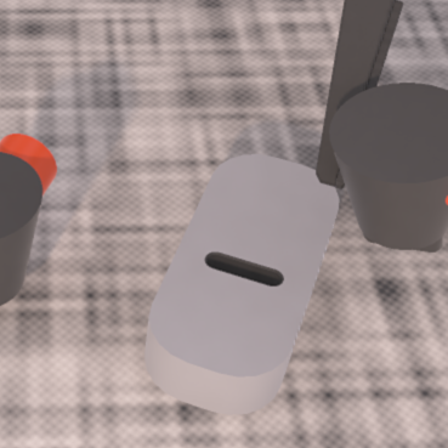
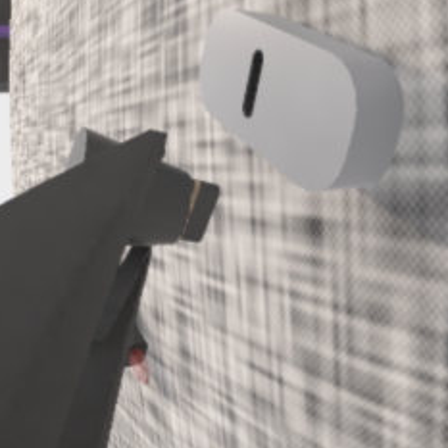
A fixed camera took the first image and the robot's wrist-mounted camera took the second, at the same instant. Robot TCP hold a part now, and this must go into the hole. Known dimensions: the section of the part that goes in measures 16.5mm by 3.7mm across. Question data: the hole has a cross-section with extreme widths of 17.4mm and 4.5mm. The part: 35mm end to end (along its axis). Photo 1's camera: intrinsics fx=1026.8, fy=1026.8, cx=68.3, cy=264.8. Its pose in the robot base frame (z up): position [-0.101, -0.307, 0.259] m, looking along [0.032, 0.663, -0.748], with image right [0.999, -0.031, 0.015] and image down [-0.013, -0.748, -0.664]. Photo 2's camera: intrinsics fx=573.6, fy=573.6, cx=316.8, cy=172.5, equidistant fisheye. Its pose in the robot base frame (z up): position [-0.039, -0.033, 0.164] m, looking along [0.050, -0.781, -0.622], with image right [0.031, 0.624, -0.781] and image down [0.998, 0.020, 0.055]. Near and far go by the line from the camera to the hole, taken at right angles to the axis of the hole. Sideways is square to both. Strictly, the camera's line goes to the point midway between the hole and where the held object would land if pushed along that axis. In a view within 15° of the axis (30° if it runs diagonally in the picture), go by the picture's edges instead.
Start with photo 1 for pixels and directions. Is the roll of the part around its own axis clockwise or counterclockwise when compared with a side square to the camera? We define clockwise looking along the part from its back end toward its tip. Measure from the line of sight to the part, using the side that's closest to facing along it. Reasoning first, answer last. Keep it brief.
Across its tip, its midline runs from (366, 235) to (439, 247)
Square to the camera, that would run from (365, 240) to (440, 241)
So it's rolled about 11° clockwise
Answer: Clockwise
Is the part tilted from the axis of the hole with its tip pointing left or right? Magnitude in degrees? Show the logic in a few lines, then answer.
Tip at (402, 241)
30 mm back along its center line: (404, 149)
If it were straight, that would be at (442, 135)
The difference has a component of 33.1 px left
At about 5.4 px/mm, that's 33.1 / 5.4 = 6.1 mm
Its back end leans asin(6.1 / 30) = 12° that way, so its tip points right
Answer: 12° right
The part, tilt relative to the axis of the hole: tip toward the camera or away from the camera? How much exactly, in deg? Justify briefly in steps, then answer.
If it were straight, the part would be seen about 46° from end-on
It's seen about 36° from end-on
Its back end leans 46 - 36 = 10° toward the camera, so its tip points away from the camera
Answer: 10° away
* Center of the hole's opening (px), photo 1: (244, 268)
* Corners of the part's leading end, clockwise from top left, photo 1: (367, 229), (441, 240), (438, 253), (364, 241)
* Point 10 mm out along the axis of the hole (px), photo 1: (250, 238)
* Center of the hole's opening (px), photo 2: (252, 83)
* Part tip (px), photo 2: (208, 214)
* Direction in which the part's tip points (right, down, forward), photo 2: [0.81, 0.21, 0.54]
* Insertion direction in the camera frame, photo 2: [0.78, -0.06, 0.62]
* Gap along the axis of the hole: 12.1 mm
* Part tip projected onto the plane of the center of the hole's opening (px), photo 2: (250, 210)
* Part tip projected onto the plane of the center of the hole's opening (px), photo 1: (388, 277)
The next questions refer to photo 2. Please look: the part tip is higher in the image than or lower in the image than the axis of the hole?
Lower
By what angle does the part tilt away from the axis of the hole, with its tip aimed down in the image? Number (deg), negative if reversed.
15
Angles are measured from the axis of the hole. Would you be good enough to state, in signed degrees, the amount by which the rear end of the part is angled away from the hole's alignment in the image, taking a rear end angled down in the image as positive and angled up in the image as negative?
-15°
